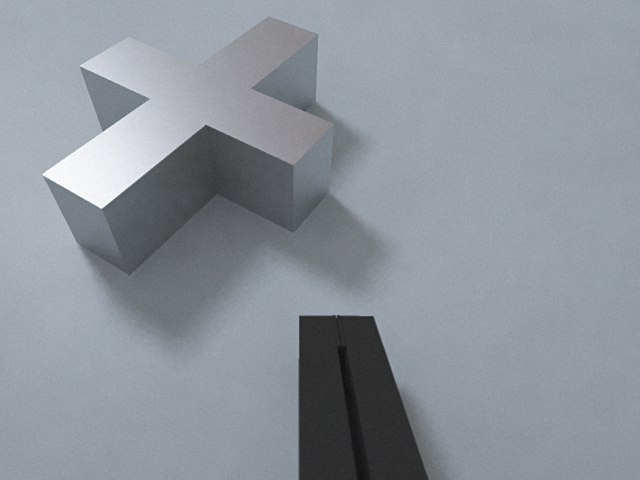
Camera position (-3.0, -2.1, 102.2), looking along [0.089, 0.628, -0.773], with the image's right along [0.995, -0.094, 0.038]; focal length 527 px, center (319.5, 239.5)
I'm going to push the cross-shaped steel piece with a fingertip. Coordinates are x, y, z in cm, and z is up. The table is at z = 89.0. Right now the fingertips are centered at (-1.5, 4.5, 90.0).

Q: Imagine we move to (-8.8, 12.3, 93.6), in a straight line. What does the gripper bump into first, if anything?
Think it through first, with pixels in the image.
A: Path of the gripper's tip: (335, 337) to (62, 52)
Height above the table: 1.0 cm to 4.6 cm
After 6.2 cm, a finger hits the cross-shaped steel piece at (143, 174).
Answer: The cross-shaped steel piece

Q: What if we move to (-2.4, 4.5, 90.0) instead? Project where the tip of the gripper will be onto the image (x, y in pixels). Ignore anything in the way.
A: (300, 340)

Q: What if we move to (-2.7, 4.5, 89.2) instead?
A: (289, 354)

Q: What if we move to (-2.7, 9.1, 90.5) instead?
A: (281, 196)

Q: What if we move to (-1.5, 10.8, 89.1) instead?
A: (313, 187)

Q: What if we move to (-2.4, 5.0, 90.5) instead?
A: (300, 313)

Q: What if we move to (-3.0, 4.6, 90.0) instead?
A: (277, 338)
